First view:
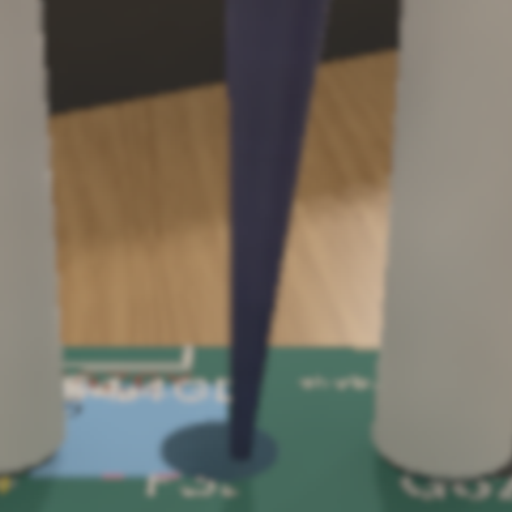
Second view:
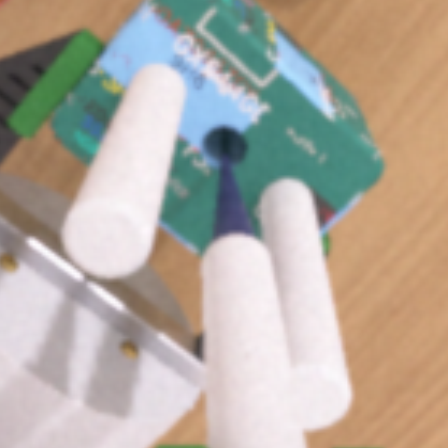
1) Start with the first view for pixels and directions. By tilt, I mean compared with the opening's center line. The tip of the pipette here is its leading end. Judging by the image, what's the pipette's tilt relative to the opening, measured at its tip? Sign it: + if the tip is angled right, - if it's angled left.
-4°
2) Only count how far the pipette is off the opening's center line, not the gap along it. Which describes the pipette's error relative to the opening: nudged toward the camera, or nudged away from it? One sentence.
It's nudged toward the camera.
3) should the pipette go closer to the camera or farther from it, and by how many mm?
farther from the camera, 1.7 mm
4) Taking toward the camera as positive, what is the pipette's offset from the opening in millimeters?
1.7 mm
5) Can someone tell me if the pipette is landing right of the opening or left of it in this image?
It's landing right of it.
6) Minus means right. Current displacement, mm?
-1.6 mm
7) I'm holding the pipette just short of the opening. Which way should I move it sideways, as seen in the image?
Left.
